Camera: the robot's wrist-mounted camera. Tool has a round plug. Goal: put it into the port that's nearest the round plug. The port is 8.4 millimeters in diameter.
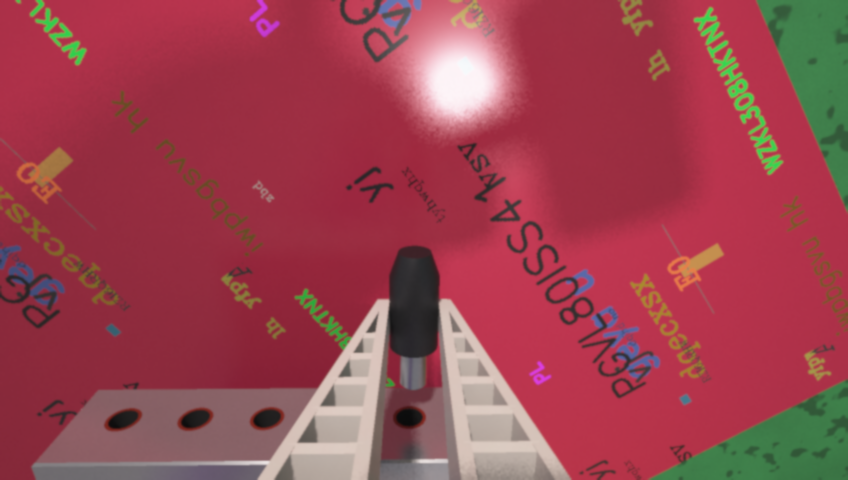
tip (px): [413, 384]
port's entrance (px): [409, 417]
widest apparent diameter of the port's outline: 27 px
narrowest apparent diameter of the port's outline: 19 px
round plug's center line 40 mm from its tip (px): [414, 262]
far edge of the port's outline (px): [409, 408]
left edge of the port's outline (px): [395, 417]
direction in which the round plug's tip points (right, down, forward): [-0.02, 0.93, 0.36]
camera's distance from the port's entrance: 17.1 cm
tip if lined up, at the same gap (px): [409, 383]
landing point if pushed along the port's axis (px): [413, 418]
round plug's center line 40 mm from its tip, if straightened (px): [412, 263]
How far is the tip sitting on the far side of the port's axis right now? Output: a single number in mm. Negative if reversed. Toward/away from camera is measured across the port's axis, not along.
-0.4
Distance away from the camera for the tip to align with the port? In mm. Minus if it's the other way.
+0.4
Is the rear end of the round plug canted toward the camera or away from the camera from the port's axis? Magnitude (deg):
away, 1 degree
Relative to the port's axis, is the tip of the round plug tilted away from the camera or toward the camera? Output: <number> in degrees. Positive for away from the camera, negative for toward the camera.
-1
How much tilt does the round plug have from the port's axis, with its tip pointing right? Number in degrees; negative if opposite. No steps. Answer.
-1
